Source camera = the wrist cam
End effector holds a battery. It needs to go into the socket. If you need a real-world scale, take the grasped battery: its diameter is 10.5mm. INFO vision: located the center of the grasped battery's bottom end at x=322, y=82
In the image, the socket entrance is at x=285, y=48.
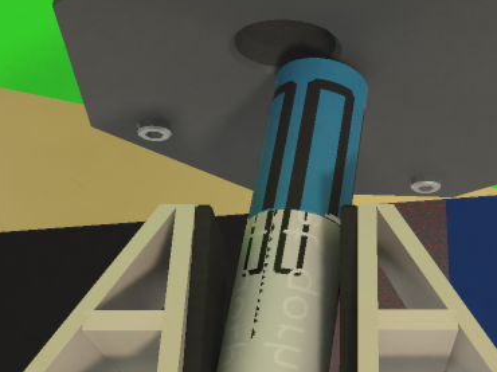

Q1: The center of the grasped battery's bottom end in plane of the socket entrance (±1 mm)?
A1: Yes
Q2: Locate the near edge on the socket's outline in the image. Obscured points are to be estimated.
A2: x=284, y=22
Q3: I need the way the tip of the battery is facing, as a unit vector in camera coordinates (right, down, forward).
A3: [0.12, -0.80, 0.59]
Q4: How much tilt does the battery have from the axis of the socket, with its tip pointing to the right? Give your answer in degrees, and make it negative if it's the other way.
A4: 7.3
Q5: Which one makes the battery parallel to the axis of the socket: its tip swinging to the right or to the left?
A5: Left
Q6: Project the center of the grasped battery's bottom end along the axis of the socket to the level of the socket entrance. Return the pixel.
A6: x=322, y=74
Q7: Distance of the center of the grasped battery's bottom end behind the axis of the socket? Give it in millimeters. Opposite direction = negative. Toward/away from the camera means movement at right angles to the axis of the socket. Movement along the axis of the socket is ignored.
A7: 6
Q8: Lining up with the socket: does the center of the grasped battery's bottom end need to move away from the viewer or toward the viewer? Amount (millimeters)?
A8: 6 mm toward
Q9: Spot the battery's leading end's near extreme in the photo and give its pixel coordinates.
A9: x=324, y=56
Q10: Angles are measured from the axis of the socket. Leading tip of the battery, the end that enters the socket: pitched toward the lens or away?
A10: Away
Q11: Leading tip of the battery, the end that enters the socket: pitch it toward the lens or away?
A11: Toward the lens
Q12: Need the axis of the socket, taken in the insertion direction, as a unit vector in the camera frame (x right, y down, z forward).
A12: [0.00, -0.87, 0.49]
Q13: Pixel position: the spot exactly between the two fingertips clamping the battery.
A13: x=281, y=229
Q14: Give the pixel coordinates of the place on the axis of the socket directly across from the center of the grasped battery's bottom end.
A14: x=284, y=56
